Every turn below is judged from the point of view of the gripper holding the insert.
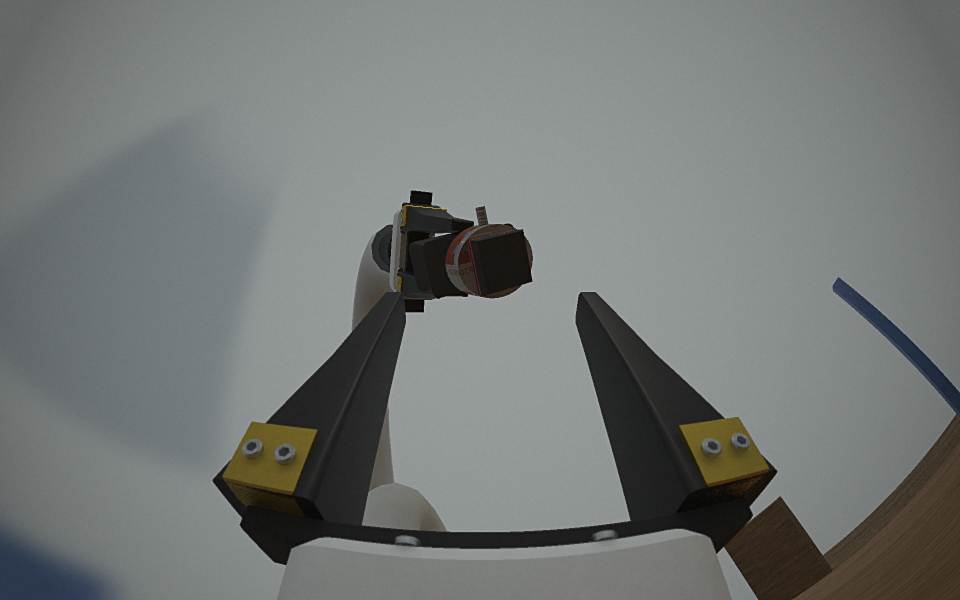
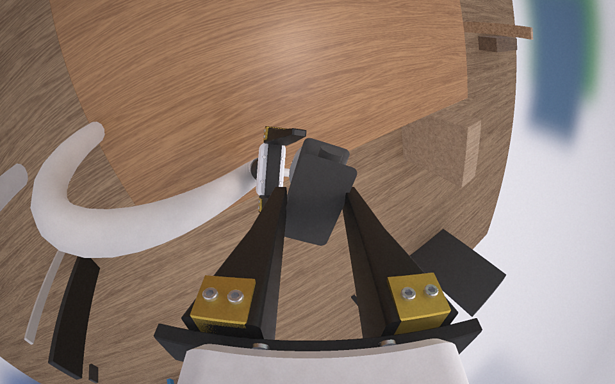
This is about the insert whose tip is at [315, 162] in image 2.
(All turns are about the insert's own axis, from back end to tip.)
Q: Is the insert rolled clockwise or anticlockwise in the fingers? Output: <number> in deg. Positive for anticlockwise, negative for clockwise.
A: -17
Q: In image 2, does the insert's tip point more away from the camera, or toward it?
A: away
